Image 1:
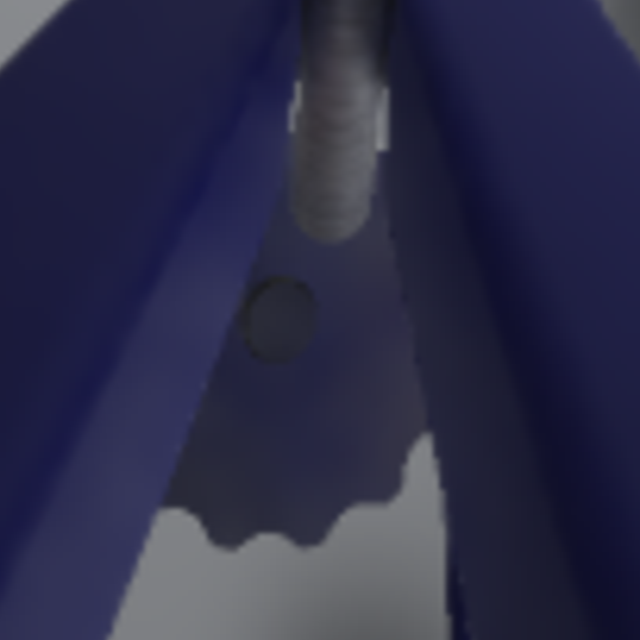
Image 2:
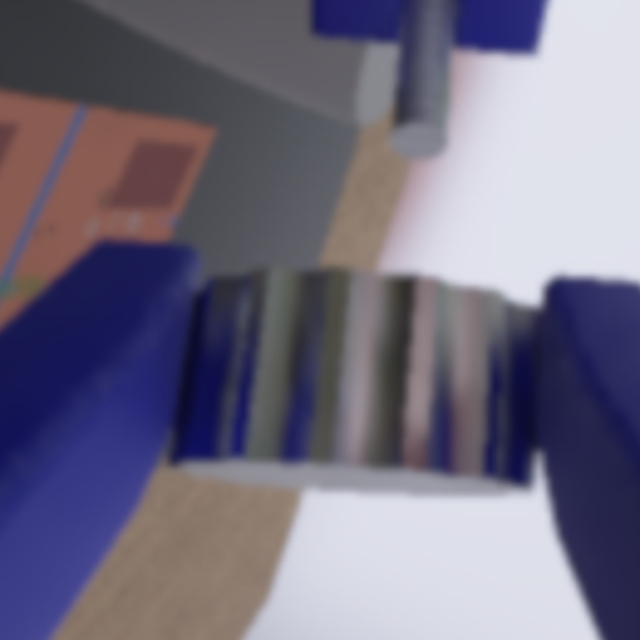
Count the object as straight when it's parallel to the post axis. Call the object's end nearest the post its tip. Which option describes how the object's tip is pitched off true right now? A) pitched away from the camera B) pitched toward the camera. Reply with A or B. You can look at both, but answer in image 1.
B

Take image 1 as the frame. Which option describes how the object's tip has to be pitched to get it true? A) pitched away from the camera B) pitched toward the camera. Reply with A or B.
A

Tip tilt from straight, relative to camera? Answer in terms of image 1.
20° toward the camera.

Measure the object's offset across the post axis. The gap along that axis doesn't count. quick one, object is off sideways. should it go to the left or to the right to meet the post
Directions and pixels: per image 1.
to the right

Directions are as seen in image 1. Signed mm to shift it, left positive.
-3.3 mm

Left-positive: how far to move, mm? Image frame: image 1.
-3.3 mm
